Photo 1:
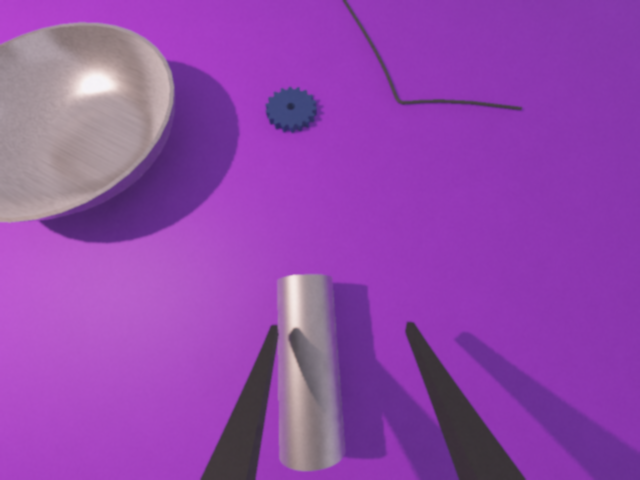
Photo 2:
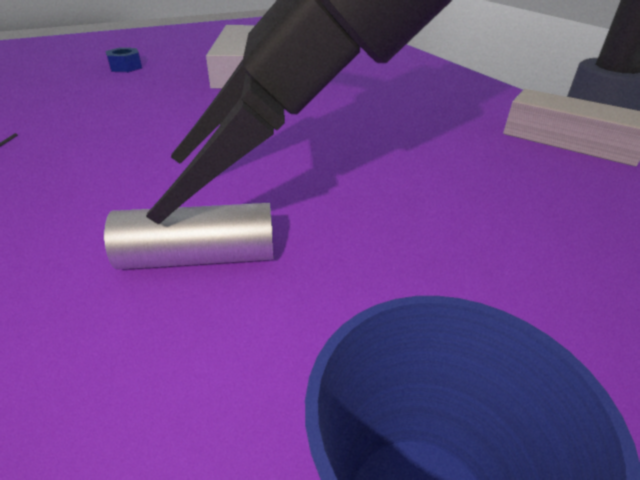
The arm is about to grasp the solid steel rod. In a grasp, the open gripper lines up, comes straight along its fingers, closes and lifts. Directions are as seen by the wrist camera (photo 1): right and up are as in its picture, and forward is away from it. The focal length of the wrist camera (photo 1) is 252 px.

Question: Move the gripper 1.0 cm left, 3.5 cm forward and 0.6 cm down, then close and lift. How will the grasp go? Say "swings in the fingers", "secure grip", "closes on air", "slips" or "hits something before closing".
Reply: secure grip

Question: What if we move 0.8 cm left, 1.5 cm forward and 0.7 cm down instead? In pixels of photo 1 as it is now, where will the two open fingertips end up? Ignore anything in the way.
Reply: [267, 331] and [382, 329]

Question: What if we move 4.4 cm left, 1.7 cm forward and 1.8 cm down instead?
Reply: [208, 349] and [321, 347]

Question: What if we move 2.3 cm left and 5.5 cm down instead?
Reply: [233, 435] and [361, 432]

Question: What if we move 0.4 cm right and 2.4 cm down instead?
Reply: [286, 375] and [414, 373]

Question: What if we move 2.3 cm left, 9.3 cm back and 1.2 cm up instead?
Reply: [24, 469] and [465, 461]
